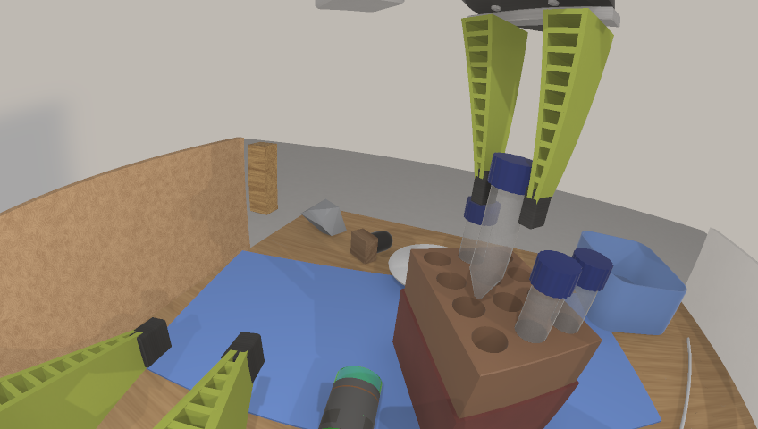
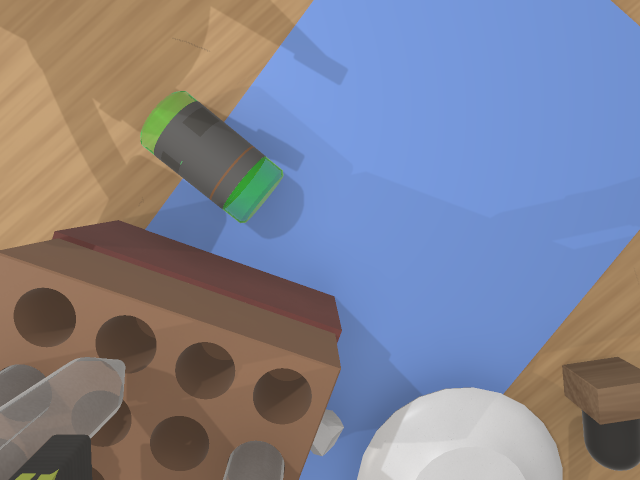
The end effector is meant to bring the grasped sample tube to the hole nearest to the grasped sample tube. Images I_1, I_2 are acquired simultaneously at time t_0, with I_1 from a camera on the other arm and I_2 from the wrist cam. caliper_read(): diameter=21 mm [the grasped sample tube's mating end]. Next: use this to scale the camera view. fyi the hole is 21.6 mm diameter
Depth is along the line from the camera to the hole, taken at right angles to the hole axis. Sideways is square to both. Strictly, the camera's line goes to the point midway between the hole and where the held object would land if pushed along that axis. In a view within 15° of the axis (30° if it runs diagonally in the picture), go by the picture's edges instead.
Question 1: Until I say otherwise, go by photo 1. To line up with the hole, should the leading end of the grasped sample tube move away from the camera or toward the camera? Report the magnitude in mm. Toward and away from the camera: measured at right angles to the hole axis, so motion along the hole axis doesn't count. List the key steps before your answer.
Photo 1: tip at (478, 296), hole at (468, 306)
Photo 2: tip at (117, 367), hole at (126, 344)
Let g be the gap along the axis, d the offset away from photo 1's camera, and s the offset to the right in photo 1
s ≈ 3.6 mm
In photo 1 it looks 7.9 mm out along the axis: 0.81 g + 0.59 d - 0.01 s = 7.9
In photo 2 it looks 4.0 mm across the axis (down is positive): 0.99 d - 0.1 s = 4.0
Solving: g = 6.6 mm, d = 4.4 mm
Answer: toward, 4.4 mm

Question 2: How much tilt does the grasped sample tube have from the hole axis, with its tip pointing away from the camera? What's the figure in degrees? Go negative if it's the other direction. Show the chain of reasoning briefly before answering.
Tip at (478, 296)
50 mm back along its center line: (501, 223)
If it were straight, that would be at (498, 222)
The difference has a component of 1.1 px toward the camera
At about 0.62 px/mm, that's 1.1 / 0.62 = 1.8 mm
Its back end leans asin(1.8 / 50) = 2° that way, so its tip points away from the camera
Answer: 2
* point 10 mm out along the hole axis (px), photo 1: (472, 293)
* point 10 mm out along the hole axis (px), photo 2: (114, 354)
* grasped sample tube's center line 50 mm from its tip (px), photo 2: (21, 446)
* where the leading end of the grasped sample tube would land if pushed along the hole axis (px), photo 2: (125, 359)
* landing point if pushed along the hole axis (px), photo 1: (475, 304)

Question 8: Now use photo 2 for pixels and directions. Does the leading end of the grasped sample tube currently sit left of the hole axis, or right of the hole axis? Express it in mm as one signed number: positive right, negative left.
-0.5
